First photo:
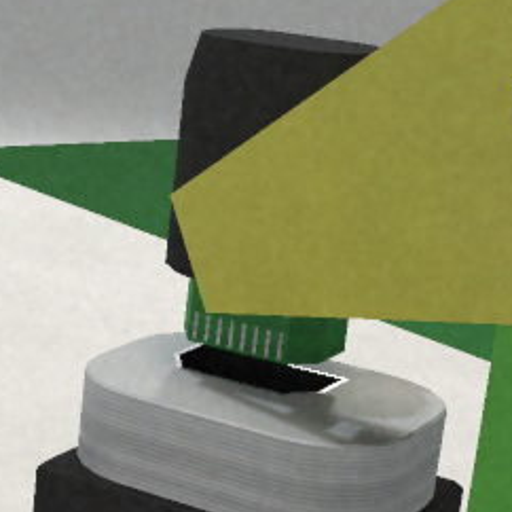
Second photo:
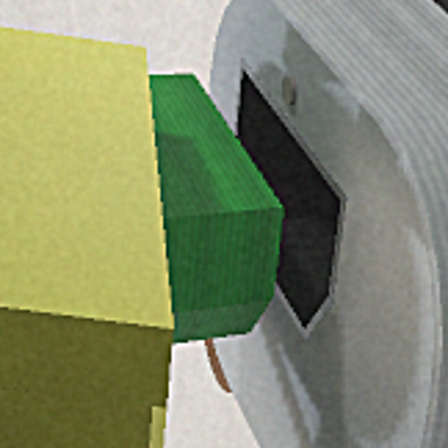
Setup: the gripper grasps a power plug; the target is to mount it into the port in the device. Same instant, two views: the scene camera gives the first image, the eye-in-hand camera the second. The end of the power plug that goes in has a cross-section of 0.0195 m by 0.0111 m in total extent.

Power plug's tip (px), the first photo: (255, 344)
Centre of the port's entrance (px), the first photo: (251, 370)
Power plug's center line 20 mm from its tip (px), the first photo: (274, 190)
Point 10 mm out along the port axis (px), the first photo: (260, 295)
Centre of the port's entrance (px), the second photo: (279, 202)
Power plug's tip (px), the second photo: (229, 207)
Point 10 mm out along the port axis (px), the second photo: (134, 216)
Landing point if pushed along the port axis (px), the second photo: (279, 202)
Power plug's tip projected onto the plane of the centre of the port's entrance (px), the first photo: (251, 370)

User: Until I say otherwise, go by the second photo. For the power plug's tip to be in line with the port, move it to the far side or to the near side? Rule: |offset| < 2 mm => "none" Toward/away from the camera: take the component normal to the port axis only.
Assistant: none

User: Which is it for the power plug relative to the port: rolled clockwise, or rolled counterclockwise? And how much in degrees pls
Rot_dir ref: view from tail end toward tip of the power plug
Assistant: 0°
